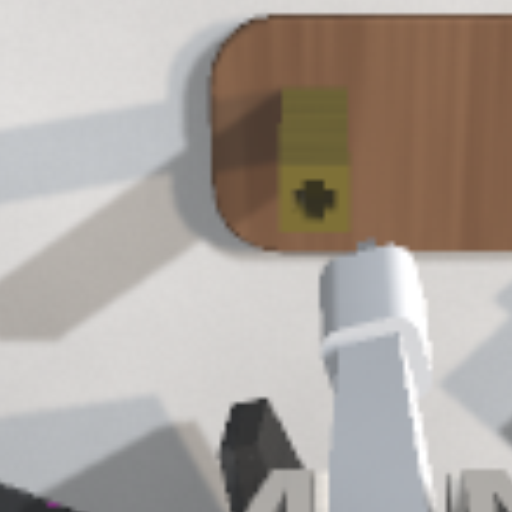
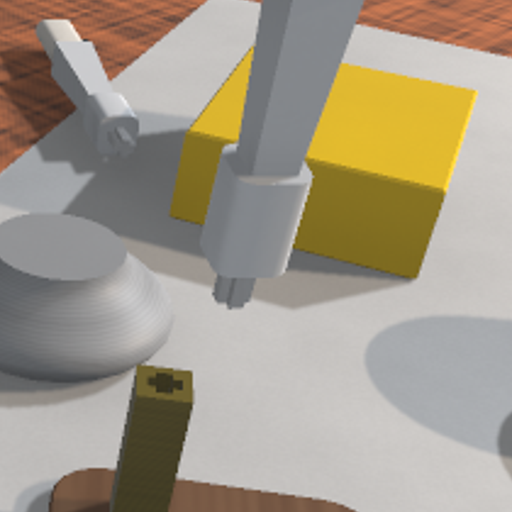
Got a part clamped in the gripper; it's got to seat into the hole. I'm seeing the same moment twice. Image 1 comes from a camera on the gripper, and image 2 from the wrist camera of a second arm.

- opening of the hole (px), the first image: [314, 200]
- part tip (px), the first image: [371, 257]
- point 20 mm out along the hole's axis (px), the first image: [313, 282]
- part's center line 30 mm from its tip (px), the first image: [380, 434]
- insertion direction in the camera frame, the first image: [0.00, -0.54, 0.84]
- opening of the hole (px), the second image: [164, 383]
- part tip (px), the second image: [230, 299]
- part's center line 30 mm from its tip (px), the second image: [289, 78]
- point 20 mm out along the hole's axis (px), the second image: [193, 249]
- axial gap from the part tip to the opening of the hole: 13.9 mm
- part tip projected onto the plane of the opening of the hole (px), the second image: [208, 390]
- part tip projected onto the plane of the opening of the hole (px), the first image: [368, 202]
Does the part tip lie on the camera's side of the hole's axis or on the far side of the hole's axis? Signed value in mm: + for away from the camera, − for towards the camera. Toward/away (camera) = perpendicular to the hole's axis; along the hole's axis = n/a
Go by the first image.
+0.4
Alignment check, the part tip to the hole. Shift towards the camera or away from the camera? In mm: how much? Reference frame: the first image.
towards, 0.4 mm
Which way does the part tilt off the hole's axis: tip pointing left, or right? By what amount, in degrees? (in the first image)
0°
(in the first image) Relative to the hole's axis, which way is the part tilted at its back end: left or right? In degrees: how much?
0°
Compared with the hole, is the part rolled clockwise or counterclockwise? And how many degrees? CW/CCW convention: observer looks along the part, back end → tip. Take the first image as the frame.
Hard to tell from this view: somewhere between 10° clockwise and 19° counterclockwise. I'd look again from closer, or from another side.
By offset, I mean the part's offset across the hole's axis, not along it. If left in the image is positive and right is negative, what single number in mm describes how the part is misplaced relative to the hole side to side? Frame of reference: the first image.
-5.7 mm
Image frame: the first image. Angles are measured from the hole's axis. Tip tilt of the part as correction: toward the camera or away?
As correction, the tip should be tilted 5° away from the camera.
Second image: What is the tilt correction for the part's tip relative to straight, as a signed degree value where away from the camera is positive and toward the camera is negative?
-5°
